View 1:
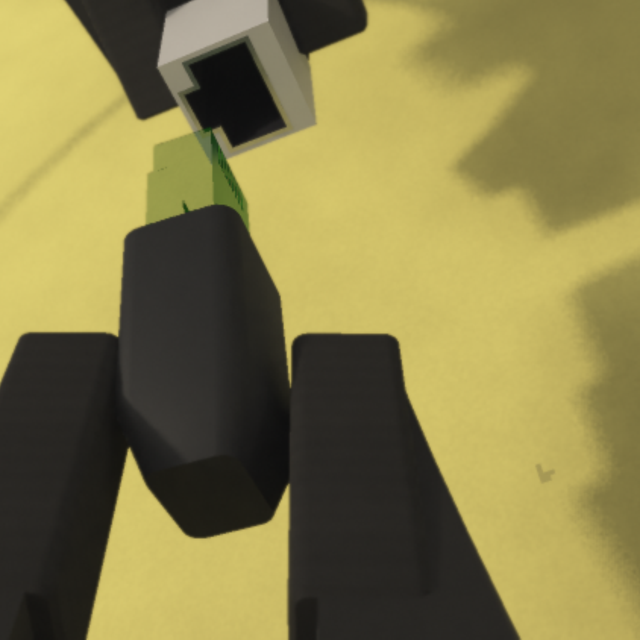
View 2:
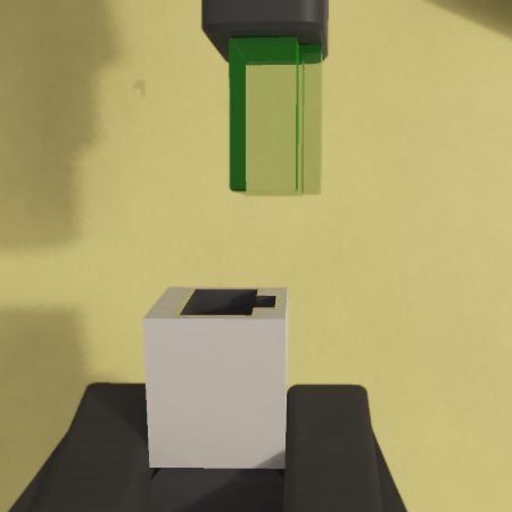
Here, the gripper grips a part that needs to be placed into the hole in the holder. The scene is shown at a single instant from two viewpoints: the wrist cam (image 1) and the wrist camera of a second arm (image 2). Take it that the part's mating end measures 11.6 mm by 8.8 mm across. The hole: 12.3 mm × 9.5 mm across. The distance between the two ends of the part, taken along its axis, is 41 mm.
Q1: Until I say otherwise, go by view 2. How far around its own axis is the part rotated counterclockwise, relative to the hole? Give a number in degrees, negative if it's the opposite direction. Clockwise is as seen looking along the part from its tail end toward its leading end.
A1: -4

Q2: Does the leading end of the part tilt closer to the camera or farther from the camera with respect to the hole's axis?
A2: closer

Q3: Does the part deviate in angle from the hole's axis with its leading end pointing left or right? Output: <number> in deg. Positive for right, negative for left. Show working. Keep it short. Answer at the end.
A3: Leading end at (268, 194)
10 mm back along its center line: (269, 98)
If it were straight, that would be at (268, 96)
The difference has a component of 1.0 px right
At about 9.58 px/mm, that's 1.0 / 9.58 = 0.1 mm
Its tail end leans asin(0.1 / 10) = 1° that way, so its leading end points left
Final answer: -1

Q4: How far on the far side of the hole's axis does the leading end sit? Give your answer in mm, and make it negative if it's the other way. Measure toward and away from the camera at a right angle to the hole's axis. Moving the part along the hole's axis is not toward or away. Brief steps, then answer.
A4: View 2: leading end at (268, 194), hole at (221, 301)
View 1: leading end at (201, 173), hole at (238, 96)
Let g be the gap along the axis, d the offset away from view 2's camera, and s the offset to the right in view 2
s ≈ 5.2 mm
In view 2 it looks 11.4 mm out along the axis: 0.97 g + 0.23 d - 0.01 s = 11.4
In view 1 it looks 8.6 mm out along the axis: 0.47 g + 0.77 d + 0.44 s = 8.6
Solving: g = 11.5 mm, d = 1.2 mm
Final answer: +1.2
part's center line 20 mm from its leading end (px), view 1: (205, 304)
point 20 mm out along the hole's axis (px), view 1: (236, 188)
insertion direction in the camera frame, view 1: [0.00, -0.58, 0.81]
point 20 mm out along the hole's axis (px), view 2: (217, 110)
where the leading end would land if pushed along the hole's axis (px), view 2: (269, 298)
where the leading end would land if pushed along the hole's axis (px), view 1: (205, 122)

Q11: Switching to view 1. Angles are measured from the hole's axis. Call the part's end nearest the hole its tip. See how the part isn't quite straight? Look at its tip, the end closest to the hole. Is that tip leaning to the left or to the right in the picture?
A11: Left
